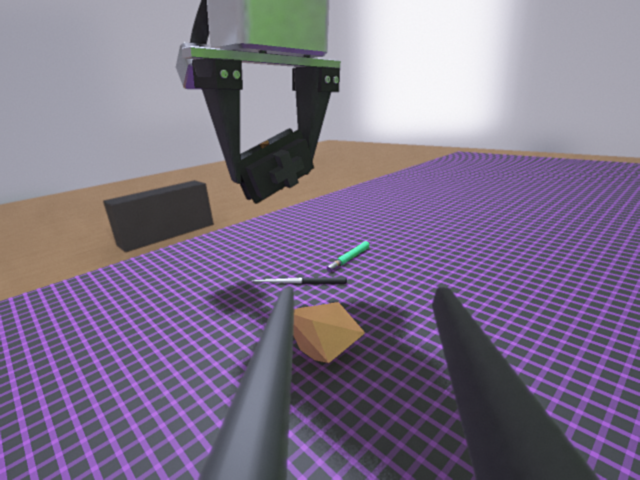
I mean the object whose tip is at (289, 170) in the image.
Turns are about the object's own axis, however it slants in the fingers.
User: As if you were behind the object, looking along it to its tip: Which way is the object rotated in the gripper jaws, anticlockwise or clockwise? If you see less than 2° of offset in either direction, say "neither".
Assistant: clockwise
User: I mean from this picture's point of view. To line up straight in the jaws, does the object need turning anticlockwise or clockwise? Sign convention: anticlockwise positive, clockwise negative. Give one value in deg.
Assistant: -21
